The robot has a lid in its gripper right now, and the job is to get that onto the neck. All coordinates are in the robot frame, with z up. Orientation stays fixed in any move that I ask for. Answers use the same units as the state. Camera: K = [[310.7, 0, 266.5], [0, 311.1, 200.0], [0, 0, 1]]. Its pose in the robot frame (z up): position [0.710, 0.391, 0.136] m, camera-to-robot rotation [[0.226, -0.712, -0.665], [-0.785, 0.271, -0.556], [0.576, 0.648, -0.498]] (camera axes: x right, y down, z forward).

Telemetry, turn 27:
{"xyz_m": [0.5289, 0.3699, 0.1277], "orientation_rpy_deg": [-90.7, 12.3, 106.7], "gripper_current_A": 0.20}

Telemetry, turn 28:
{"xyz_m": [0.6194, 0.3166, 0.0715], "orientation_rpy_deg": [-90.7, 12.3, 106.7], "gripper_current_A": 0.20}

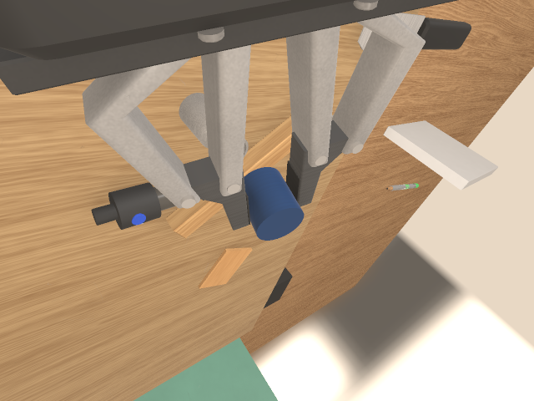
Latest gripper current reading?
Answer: 0.20 A
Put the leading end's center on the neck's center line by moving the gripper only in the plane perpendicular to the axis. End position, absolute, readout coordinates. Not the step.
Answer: [0.6221, 0.3168, 0.0715]
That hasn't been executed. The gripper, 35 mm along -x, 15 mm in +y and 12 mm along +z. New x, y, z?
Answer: [0.5844, 0.3316, 0.0835]
